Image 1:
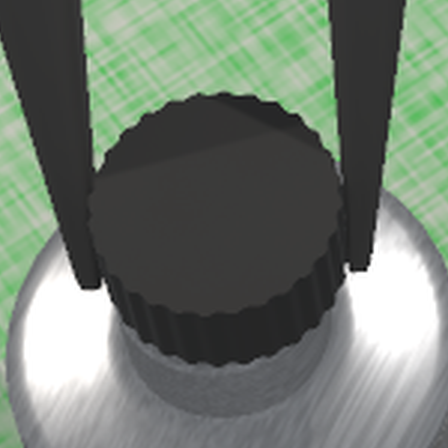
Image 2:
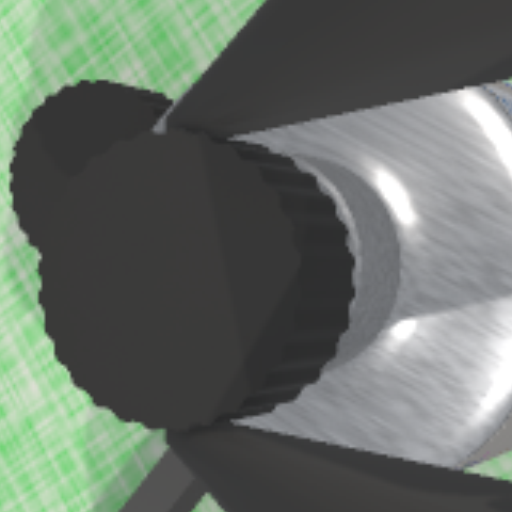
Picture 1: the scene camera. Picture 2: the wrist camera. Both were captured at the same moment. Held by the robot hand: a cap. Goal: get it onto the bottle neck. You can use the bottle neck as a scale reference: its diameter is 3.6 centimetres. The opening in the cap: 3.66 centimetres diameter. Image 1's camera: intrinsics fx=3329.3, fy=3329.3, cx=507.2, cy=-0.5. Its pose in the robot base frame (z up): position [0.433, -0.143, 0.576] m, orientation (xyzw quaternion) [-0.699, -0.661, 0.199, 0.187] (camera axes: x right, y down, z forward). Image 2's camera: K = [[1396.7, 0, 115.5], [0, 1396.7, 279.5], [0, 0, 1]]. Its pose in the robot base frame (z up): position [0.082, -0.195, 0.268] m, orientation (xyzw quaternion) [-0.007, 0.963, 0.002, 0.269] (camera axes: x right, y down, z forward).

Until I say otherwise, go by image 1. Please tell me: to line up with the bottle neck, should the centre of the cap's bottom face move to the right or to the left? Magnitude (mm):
left, 2 mm

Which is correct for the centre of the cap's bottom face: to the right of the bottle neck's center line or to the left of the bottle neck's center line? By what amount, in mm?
right, 2 mm

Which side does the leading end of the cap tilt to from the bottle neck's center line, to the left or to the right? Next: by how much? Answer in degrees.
0 degrees

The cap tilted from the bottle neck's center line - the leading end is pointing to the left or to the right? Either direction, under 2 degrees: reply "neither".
neither
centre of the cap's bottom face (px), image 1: (226, 254)
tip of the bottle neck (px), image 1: (217, 276)
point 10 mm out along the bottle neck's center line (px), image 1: (211, 249)
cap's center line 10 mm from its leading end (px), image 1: (220, 226)
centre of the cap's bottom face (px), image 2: (224, 280)
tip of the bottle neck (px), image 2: (248, 264)
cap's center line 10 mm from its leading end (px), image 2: (192, 280)
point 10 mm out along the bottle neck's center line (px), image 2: (218, 264)
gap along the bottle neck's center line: 8 mm
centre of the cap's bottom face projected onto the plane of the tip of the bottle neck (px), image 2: (247, 280)
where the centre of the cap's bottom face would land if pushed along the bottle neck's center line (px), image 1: (231, 276)
